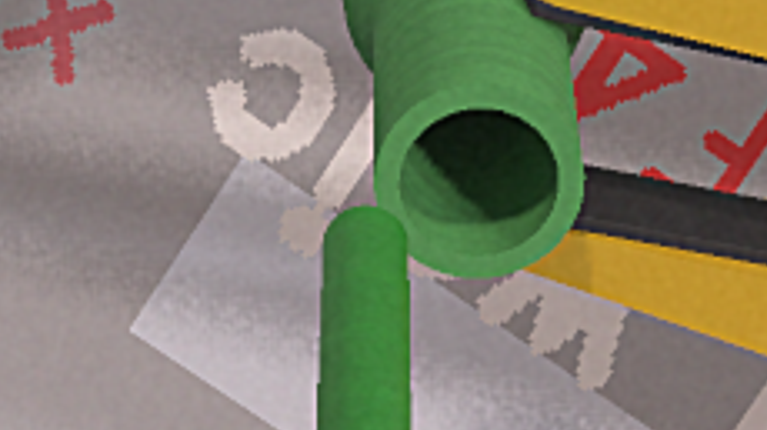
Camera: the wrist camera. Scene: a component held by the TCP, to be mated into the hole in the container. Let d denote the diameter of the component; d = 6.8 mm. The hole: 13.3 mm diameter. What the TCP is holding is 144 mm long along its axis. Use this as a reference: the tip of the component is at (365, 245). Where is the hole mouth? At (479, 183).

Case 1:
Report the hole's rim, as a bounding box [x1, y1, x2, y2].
[399, 108, 558, 255]
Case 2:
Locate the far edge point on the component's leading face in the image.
(367, 284)
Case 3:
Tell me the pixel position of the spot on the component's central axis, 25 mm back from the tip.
(364, 396)
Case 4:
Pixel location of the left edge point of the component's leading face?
(322, 246)
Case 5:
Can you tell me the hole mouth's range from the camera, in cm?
27.3 cm
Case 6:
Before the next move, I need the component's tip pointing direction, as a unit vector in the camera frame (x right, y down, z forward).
[0.01, -0.58, 0.81]
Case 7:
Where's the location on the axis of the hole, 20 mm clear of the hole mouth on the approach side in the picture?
(486, 291)
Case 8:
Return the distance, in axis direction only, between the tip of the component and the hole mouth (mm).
16.3 mm
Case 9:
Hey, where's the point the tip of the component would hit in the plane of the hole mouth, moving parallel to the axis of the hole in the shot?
(365, 158)
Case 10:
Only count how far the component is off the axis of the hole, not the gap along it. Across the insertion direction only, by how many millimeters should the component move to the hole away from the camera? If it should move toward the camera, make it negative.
+2.6 mm
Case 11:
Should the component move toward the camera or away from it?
away
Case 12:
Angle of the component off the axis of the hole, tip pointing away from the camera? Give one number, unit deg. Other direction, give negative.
0
